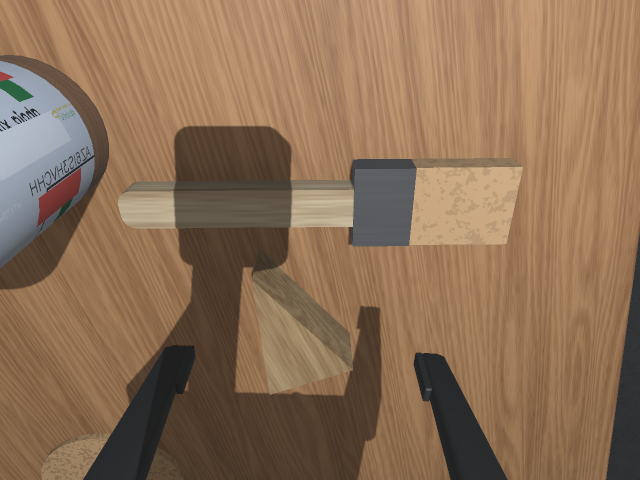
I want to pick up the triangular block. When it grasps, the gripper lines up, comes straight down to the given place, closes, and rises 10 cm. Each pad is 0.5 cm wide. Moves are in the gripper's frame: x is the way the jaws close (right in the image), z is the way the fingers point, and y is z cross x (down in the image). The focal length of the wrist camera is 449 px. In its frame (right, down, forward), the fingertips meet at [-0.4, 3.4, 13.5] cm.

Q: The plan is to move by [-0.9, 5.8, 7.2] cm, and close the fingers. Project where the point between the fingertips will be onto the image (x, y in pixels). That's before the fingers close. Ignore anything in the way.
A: [288, 339]

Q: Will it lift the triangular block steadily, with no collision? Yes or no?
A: Yes
